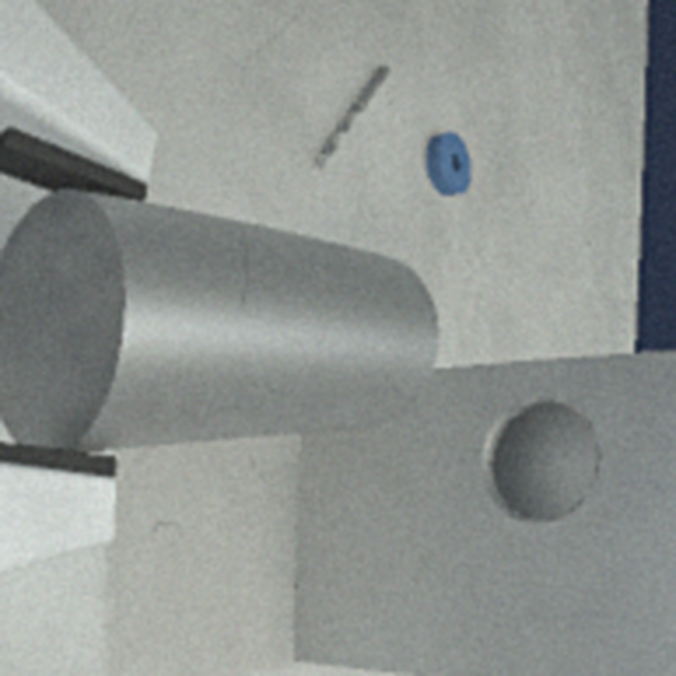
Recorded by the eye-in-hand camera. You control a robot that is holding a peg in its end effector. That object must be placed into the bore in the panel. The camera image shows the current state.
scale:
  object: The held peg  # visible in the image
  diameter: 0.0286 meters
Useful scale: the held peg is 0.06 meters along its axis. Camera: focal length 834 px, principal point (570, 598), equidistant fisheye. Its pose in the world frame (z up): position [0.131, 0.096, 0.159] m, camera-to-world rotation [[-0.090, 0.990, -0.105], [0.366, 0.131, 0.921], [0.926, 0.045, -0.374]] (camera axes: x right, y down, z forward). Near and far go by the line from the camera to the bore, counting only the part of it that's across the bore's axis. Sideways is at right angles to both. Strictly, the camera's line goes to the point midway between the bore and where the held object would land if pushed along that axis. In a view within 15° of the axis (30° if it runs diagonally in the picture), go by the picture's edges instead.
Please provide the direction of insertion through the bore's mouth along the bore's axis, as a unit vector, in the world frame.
[-0.15, 0.99, 0.00]
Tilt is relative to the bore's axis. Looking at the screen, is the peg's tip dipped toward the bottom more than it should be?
No
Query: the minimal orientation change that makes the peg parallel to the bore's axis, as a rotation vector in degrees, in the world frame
[1, 0, -11]
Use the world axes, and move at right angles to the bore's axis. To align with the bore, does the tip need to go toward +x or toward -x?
+x
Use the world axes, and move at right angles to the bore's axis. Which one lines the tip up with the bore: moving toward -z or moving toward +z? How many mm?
3.2 mm -z
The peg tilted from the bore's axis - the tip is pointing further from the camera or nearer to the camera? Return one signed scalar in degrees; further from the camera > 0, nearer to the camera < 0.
4.5
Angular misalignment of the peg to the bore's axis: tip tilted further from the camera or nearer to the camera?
Further
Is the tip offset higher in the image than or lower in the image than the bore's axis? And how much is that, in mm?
9.8 mm higher
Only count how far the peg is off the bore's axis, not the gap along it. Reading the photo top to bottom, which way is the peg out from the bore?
Toward the top
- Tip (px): (362, 341)
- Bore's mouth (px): (538, 459)
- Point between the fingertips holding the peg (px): (113, 328)
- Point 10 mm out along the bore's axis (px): (521, 453)
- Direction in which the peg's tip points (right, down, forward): [0.36, -0.21, 0.91]
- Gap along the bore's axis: 76.9 mm
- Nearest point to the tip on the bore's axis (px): (342, 398)
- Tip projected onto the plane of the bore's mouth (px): (552, 421)
